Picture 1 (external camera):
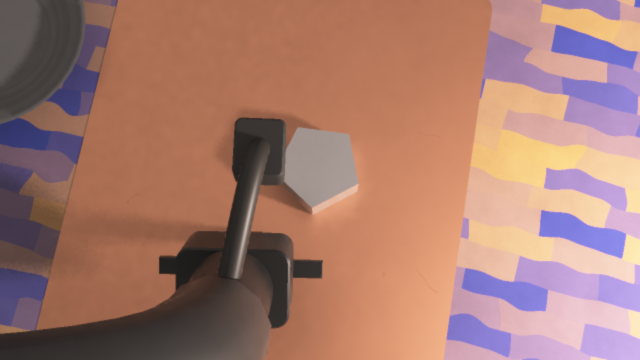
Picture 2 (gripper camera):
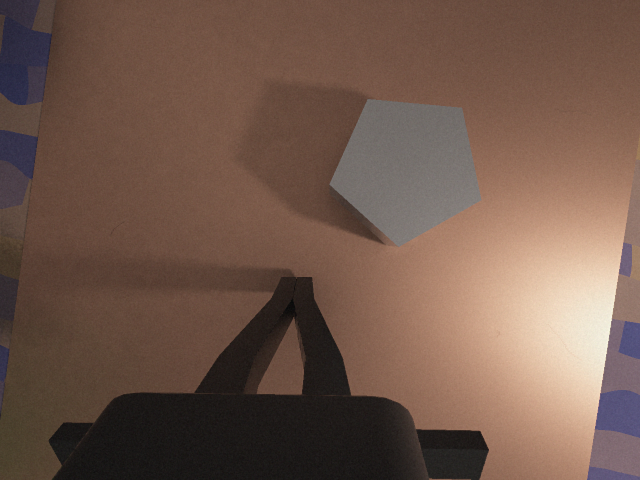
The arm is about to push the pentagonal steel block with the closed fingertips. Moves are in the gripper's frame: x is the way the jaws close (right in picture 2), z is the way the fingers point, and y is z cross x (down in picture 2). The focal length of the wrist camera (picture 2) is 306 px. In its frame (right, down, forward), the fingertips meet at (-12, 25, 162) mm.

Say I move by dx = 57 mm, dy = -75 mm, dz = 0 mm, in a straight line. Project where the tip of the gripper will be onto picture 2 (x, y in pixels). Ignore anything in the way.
(421, 136)

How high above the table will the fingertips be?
35 mm

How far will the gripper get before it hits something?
About 42 mm

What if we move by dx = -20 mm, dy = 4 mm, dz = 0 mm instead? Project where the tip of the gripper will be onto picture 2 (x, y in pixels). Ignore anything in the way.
(260, 292)
